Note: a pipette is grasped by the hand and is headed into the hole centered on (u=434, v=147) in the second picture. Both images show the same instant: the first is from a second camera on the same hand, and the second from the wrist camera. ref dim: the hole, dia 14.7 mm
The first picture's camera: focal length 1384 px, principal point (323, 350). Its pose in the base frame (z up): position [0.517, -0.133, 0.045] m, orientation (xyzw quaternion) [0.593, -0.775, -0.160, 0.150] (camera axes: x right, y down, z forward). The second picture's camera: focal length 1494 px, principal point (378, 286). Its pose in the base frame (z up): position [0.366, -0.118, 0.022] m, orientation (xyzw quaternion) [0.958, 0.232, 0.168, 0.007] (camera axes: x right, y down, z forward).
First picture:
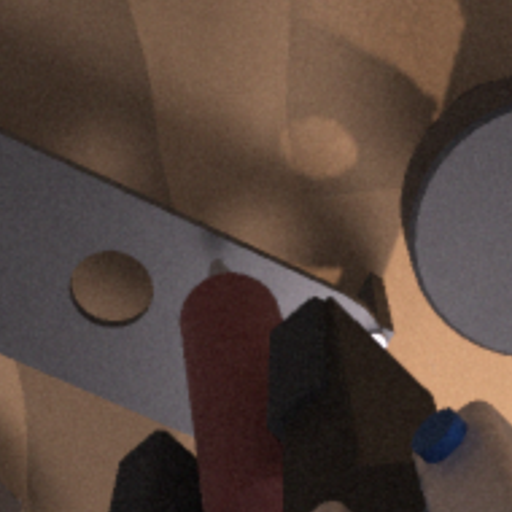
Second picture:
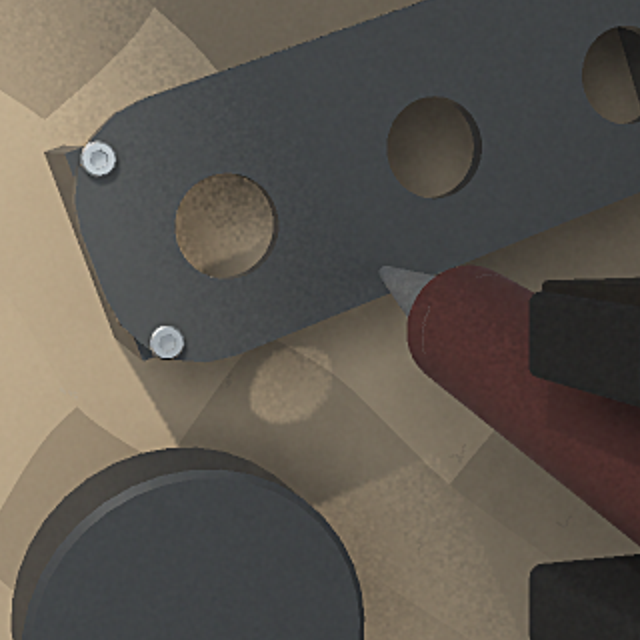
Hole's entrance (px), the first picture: (111, 289)
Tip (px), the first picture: (217, 264)
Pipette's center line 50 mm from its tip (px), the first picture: (241, 366)
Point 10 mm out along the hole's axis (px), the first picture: (105, 312)
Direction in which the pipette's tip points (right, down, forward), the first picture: [-0.14, -0.34, 0.93]
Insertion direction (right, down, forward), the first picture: [-0.04, -0.43, 0.90]
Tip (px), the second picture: (385, 272)
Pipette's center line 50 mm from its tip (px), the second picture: (531, 370)
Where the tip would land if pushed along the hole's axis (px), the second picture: (378, 271)
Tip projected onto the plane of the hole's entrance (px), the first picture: (217, 257)
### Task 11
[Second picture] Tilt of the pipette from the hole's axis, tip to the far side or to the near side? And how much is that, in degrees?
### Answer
Near side, 1.0°
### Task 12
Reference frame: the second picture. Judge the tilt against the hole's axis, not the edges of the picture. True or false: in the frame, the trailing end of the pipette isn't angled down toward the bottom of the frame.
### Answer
False
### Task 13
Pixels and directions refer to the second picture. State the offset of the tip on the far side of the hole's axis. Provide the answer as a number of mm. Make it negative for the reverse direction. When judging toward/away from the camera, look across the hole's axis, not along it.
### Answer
-6.1
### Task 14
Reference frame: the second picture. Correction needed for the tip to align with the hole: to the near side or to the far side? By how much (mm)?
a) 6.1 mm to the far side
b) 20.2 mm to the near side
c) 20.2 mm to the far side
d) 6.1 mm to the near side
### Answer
a
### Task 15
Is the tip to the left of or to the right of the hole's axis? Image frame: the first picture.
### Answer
Right
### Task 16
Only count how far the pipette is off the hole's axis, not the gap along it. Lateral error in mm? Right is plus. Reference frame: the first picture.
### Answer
17.2 mm
